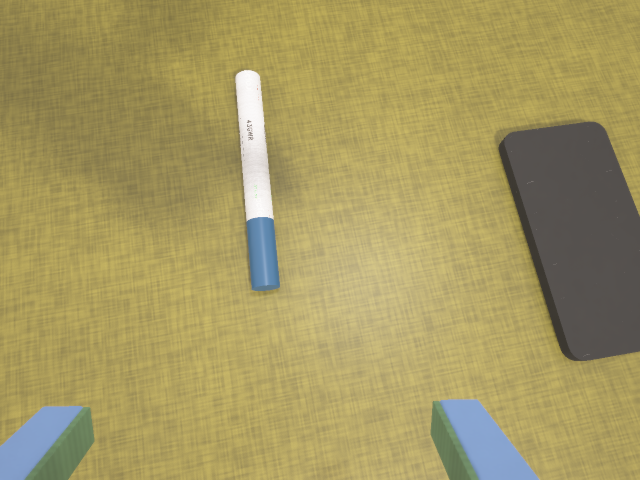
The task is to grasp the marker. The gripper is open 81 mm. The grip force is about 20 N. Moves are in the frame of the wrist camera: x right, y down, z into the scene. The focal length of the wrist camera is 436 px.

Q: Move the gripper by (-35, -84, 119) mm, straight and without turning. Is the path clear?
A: Yes.
